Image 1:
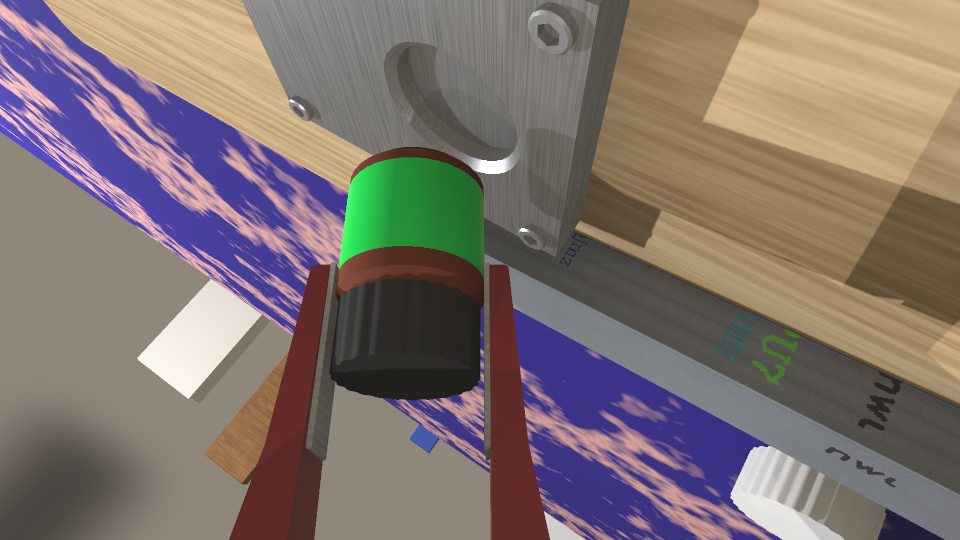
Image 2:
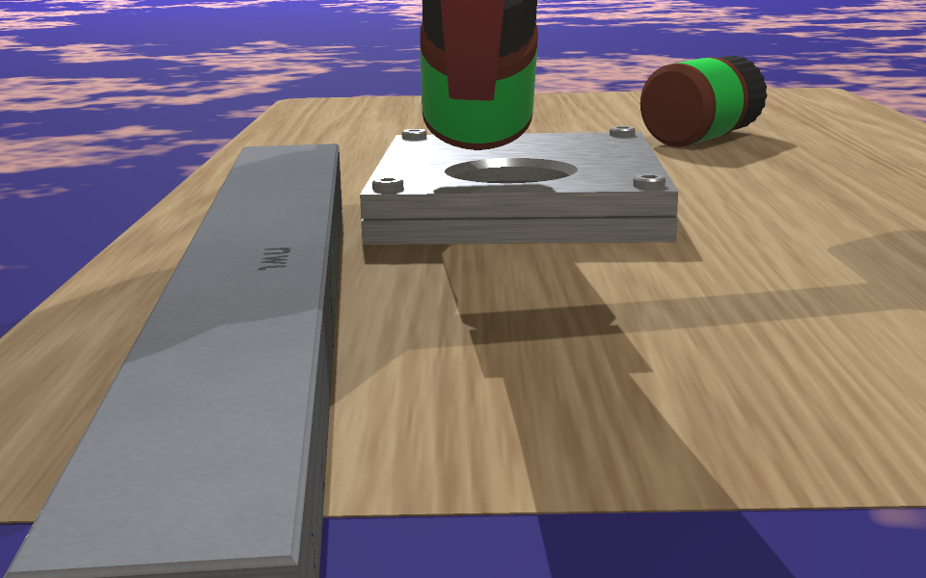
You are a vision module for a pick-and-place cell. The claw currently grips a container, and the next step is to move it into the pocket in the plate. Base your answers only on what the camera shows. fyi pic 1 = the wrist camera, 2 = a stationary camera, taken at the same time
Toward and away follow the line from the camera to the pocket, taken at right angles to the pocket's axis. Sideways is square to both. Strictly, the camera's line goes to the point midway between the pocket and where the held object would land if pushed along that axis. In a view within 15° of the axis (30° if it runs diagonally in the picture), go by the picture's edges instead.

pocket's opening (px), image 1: (450, 113)
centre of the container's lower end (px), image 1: (418, 183)
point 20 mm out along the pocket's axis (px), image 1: (385, 189)
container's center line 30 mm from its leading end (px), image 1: (409, 327)
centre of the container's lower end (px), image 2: (477, 118)
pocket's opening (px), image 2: (511, 169)
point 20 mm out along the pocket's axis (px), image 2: (510, 83)
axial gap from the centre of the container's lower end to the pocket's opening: 12.3 mm
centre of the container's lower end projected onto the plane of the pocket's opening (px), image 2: (478, 170)
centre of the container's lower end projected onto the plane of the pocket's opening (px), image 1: (454, 139)
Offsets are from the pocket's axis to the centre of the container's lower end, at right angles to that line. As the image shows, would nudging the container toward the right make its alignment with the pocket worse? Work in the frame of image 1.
Yes
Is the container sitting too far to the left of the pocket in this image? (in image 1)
No
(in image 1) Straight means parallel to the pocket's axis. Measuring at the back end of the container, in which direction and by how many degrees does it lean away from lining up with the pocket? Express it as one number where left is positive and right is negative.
-28°
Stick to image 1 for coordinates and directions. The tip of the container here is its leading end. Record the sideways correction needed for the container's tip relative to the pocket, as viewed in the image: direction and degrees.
Right, 28°
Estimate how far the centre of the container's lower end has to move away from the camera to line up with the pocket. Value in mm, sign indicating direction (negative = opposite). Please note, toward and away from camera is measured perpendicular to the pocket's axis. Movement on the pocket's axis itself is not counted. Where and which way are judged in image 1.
-6.6
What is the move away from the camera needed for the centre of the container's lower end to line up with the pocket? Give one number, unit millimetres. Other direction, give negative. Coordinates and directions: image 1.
-6.6
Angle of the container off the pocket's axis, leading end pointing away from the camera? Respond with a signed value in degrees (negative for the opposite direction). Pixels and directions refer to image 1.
20
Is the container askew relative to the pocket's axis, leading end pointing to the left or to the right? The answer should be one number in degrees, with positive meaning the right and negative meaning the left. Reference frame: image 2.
-2
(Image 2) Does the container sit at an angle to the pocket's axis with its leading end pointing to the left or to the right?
left
